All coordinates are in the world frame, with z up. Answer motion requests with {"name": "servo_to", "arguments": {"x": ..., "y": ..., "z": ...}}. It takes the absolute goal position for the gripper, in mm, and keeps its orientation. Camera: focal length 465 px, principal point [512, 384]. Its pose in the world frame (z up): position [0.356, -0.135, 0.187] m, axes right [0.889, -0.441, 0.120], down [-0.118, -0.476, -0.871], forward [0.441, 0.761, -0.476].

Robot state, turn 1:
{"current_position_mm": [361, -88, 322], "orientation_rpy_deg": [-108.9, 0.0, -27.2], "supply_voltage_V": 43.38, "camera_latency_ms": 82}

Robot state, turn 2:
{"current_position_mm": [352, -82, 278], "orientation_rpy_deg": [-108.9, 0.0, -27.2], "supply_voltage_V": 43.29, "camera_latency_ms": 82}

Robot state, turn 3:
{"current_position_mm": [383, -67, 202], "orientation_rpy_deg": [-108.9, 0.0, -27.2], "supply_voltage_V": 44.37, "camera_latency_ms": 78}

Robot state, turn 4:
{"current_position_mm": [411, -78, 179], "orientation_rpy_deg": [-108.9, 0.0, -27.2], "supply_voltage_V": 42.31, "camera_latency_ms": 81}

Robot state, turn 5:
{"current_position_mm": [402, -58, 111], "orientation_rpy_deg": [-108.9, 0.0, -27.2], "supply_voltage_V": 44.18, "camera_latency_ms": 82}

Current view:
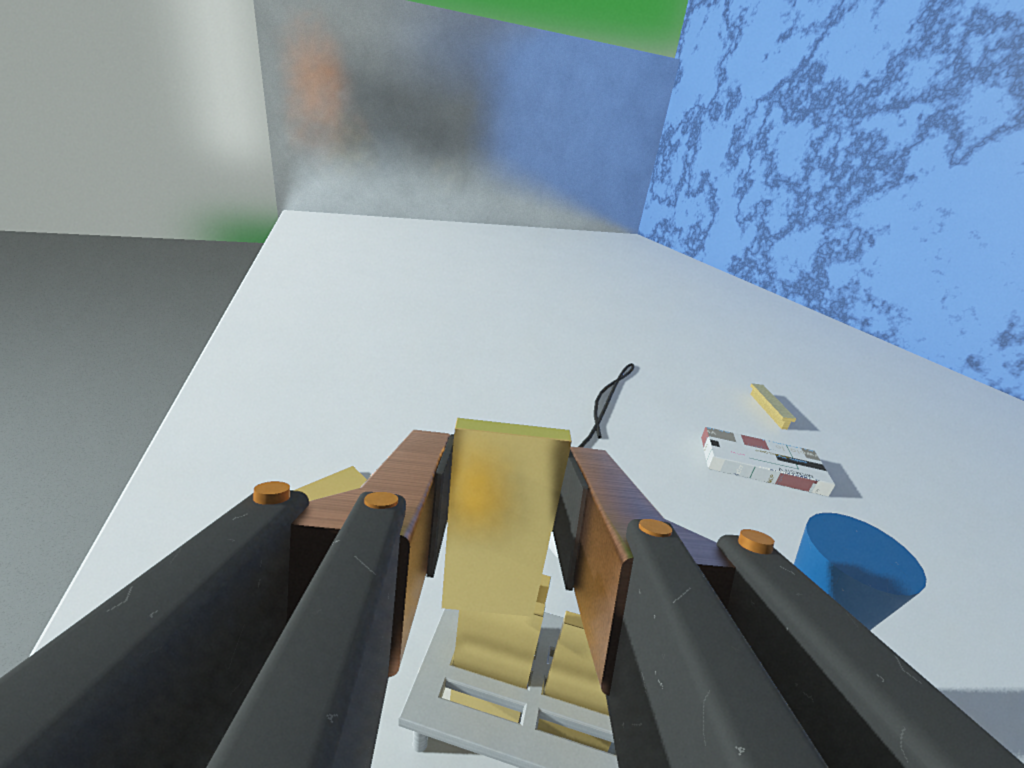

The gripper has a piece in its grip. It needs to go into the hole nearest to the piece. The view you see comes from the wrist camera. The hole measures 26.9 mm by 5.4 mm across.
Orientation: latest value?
[-108.9, 0.0, -27.2]
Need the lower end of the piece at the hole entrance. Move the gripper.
{"name": "servo_to", "arguments": {"x": 403, "y": -62, "z": 68}}
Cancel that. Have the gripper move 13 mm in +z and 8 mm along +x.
{"name": "servo_to", "arguments": {"x": 410, "y": -58, "z": 124}}
